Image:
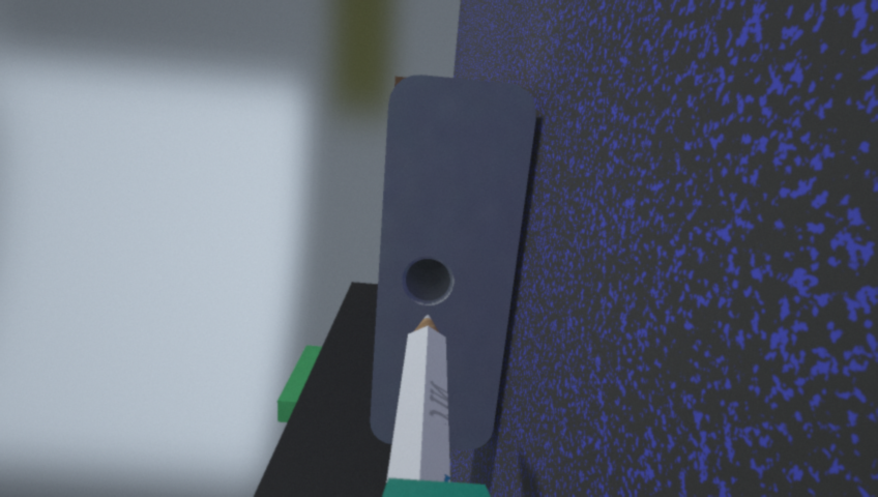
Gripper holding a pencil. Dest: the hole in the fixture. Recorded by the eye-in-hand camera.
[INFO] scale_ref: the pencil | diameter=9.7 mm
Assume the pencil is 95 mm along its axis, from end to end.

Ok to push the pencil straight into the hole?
Yes. It's lined up and straight, so guide it straight in.
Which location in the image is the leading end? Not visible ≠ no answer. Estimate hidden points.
(427, 316)
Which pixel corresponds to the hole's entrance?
(427, 281)
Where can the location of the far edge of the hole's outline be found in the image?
(426, 302)
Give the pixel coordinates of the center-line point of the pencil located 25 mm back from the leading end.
(425, 365)
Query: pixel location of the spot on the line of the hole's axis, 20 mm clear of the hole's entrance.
(426, 305)
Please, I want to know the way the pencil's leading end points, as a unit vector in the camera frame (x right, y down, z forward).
[0.00, -0.26, 0.97]
